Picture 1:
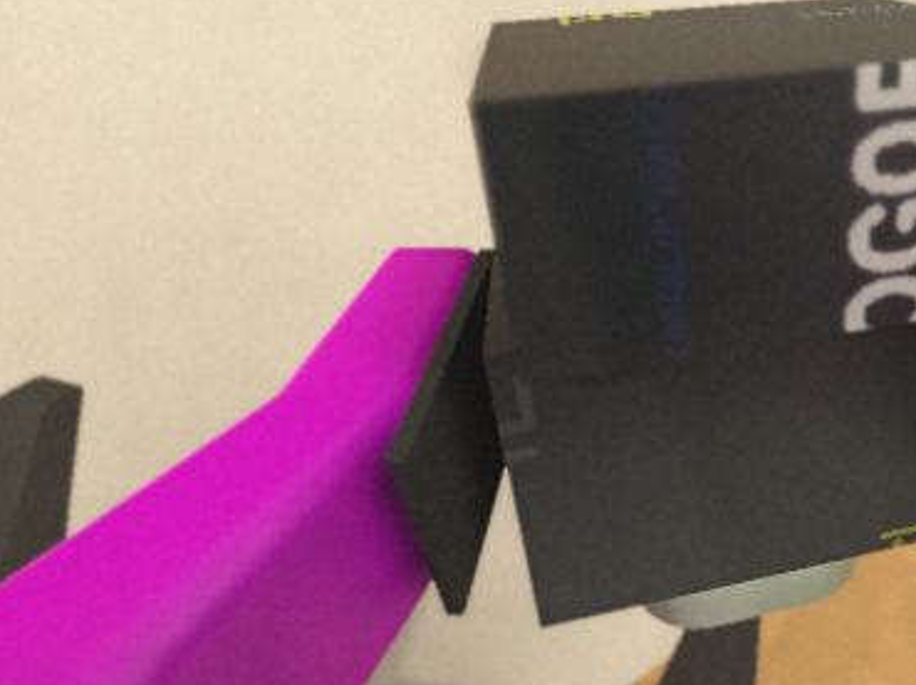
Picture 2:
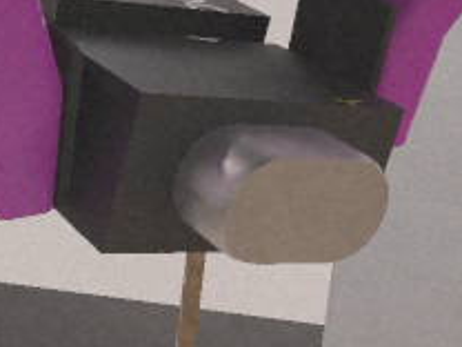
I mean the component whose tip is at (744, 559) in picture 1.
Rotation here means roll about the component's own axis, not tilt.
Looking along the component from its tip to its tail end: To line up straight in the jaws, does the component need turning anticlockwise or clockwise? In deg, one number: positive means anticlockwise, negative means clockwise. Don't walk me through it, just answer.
13
